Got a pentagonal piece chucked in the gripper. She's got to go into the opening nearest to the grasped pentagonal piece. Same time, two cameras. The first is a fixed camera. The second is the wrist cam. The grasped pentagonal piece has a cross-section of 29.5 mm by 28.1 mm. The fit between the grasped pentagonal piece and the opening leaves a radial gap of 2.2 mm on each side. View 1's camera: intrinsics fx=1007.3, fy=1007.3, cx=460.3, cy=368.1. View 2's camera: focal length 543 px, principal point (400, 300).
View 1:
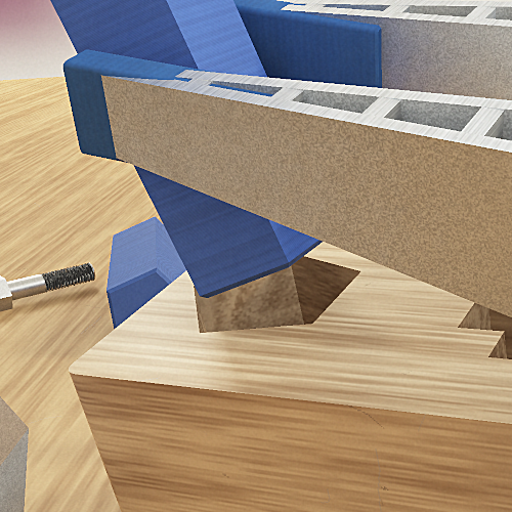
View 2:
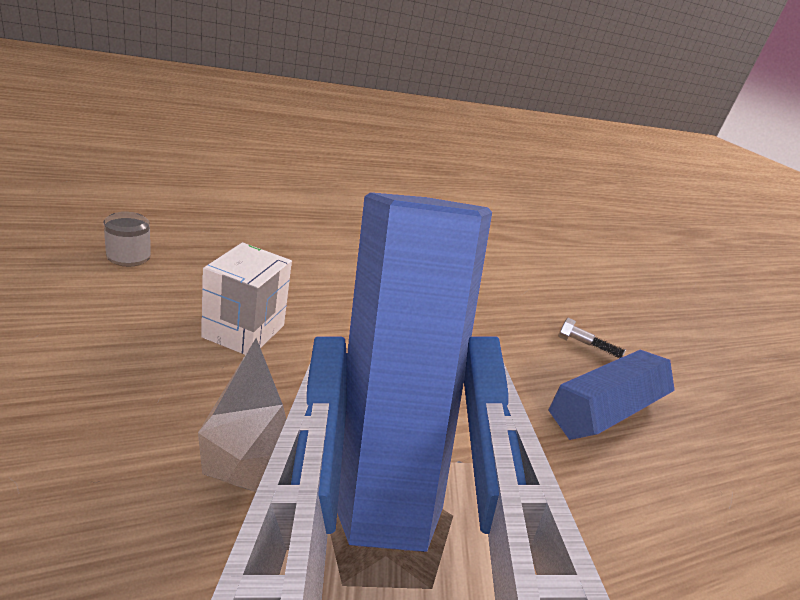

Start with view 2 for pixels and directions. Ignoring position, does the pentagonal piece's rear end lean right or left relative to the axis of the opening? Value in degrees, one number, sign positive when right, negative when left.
4
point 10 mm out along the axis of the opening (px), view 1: (260, 245)
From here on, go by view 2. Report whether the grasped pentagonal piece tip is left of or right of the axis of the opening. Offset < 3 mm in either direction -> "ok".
ok
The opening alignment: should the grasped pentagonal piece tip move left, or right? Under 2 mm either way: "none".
none
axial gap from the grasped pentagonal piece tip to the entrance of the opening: 6.0 mm
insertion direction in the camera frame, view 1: [0.11, 0.85, 0.52]
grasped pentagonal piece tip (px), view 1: (263, 265)
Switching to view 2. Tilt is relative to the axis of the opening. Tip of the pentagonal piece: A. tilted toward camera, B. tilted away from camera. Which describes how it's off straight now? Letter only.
A
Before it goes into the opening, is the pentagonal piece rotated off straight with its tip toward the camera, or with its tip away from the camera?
It's rotated with its tip toward the camera.
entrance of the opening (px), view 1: (271, 291)
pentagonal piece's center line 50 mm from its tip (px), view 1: (141, 10)
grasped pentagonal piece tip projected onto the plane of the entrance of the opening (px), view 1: (269, 293)
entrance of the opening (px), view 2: (388, 532)
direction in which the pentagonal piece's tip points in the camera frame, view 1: [0.37, 0.87, 0.32]
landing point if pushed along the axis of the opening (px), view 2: (386, 532)
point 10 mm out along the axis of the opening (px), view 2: (390, 507)
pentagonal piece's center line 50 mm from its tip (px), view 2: (413, 331)
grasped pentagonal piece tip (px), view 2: (387, 517)
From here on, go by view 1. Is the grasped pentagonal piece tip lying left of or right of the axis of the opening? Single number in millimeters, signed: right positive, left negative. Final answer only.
-0.3
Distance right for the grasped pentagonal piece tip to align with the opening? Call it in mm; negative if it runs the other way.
0.3
